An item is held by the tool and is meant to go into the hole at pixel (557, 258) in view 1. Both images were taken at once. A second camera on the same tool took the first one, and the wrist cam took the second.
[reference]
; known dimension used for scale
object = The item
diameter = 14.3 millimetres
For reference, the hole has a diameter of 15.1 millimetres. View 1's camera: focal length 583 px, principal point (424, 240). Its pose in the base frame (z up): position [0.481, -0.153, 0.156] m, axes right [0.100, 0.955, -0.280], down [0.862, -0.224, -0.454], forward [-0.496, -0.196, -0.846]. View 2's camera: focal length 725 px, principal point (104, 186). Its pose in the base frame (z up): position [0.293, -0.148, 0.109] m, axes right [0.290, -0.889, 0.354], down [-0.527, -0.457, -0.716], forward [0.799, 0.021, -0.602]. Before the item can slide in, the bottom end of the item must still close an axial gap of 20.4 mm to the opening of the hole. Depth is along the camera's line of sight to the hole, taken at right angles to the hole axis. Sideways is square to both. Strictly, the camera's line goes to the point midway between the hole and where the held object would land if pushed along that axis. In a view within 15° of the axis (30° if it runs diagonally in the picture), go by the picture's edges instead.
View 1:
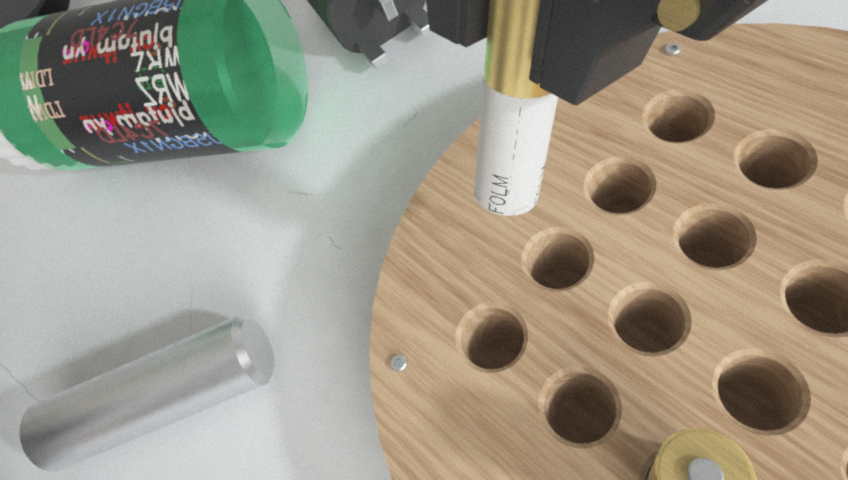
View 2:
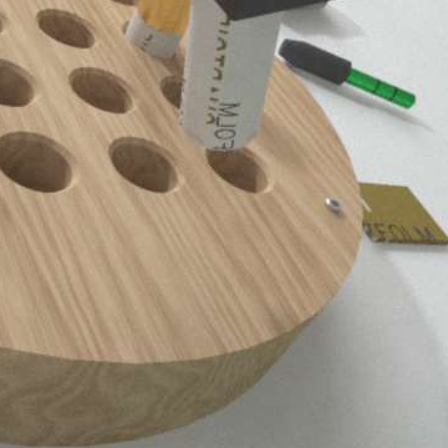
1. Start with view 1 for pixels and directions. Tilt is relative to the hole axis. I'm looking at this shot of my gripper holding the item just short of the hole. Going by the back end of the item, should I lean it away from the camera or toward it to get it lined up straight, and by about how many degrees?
Toward the camera, 13°
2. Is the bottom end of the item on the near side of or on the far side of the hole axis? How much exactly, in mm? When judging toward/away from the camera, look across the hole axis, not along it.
8.6 mm to the far side
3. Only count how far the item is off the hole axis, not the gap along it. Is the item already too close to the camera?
No
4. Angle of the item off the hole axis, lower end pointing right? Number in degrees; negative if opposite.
-18
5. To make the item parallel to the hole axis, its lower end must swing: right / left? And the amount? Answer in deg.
18° right
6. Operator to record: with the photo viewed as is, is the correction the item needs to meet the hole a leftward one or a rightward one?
Rightward
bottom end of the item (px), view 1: (505, 194)
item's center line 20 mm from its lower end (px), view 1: (516, 119)
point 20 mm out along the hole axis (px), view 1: (549, 218)
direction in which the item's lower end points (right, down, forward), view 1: [0.00, 0.68, 0.73]
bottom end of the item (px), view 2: (218, 124)
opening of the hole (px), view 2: (147, 163)
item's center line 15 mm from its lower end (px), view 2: (229, 57)
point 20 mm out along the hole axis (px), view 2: (187, 86)
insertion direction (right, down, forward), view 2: [-0.35, 0.72, 0.60]
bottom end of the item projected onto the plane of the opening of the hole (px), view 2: (172, 203)
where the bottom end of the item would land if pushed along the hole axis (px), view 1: (518, 236)
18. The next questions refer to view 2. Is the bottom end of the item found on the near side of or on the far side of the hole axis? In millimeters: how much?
7.9 mm to the near side
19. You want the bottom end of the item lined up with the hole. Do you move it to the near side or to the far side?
far side
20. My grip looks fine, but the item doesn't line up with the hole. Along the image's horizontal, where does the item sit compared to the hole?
To the right of it.
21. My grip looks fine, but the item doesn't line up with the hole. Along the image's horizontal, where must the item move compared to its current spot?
To the left of it.
